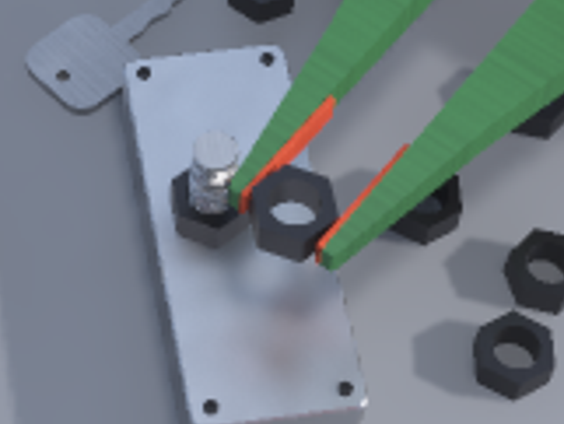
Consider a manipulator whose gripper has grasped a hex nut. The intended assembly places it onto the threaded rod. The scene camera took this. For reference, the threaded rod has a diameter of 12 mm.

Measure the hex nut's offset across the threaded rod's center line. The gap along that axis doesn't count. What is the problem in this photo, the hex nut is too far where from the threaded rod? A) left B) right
B
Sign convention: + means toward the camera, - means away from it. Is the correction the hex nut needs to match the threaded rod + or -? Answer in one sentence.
The correction is -.
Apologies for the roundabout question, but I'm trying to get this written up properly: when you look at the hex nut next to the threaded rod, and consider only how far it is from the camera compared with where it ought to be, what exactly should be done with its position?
Move it farther from the camera
